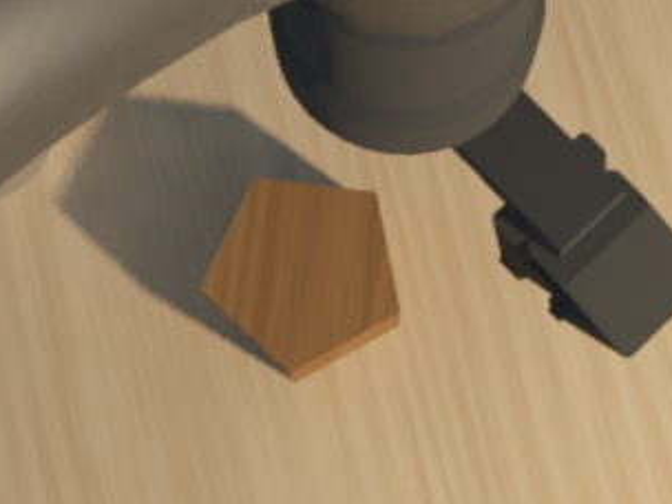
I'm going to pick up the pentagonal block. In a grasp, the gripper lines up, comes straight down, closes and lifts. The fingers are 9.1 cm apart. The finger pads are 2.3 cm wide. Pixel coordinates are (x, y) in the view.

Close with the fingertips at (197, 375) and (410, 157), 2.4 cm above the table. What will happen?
It's held firmly, and lifts cleanly.
